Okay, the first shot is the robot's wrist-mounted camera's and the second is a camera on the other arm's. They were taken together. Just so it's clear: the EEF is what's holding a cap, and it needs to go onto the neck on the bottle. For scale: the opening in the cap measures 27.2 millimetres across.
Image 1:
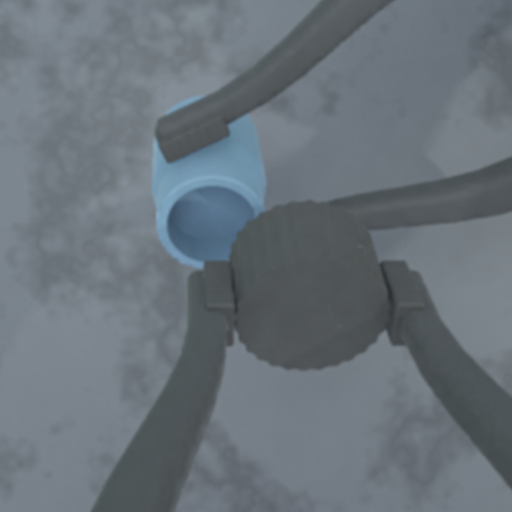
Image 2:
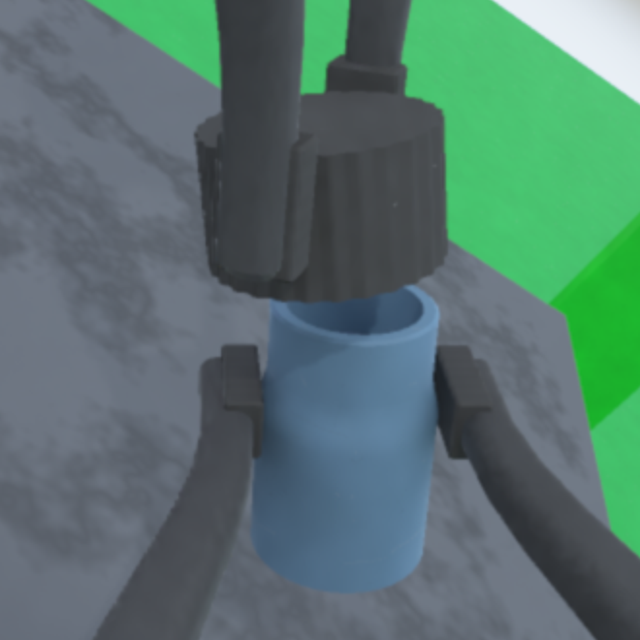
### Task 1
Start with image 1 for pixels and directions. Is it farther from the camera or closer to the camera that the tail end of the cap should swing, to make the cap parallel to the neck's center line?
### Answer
closer

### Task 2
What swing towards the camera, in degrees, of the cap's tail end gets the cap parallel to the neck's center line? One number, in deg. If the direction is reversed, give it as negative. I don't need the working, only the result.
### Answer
7
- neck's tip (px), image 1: [211, 225]
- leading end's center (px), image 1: [300, 257]
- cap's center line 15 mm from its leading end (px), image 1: [309, 305]
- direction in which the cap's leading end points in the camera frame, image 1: [-0.04, -0.59, 0.81]
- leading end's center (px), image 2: [326, 254]
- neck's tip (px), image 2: [354, 303]
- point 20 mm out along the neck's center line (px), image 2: [363, 181]
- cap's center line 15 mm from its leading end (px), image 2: [319, 147]
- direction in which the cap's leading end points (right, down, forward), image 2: [0.10, 0.93, 0.35]
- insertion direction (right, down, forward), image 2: [-0.02, 0.92, 0.39]
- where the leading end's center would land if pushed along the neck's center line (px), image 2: [319, 358]
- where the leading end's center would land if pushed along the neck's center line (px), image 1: [292, 220]
